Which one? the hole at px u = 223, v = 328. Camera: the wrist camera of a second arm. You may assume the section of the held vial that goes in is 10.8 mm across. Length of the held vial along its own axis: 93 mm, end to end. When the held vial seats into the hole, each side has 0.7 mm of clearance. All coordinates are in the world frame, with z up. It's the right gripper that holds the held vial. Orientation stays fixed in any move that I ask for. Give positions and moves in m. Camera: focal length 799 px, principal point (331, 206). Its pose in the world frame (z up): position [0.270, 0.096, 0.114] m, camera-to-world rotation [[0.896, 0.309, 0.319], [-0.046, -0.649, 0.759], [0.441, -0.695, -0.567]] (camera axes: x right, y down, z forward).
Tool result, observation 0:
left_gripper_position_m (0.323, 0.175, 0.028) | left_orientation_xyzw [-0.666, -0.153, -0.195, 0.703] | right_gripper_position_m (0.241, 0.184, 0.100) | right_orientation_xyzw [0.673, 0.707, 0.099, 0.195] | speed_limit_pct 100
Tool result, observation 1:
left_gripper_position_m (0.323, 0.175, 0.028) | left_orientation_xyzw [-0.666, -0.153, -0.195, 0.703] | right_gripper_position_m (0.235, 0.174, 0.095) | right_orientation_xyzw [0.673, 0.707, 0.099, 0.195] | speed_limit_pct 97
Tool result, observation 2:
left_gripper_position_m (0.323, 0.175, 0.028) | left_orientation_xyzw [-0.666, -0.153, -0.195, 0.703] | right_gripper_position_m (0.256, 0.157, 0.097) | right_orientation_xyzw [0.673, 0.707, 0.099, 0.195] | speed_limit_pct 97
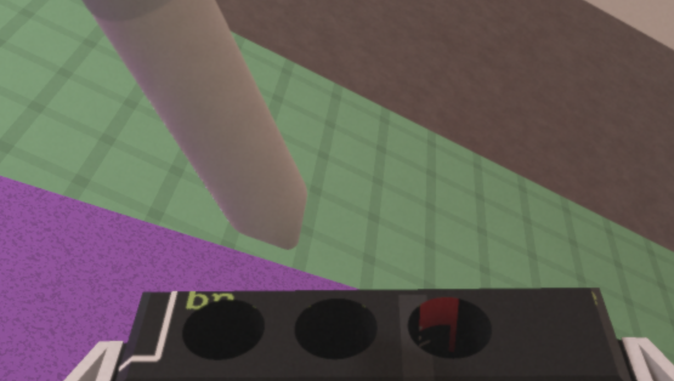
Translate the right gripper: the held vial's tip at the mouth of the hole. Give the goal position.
(0.254, 0.155, 0.079)

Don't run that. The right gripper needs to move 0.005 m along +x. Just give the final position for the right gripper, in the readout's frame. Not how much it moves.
(0.261, 0.157, 0.097)

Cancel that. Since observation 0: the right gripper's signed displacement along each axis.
(0.015, -0.027, -0.003)

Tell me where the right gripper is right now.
(0.256, 0.157, 0.097)
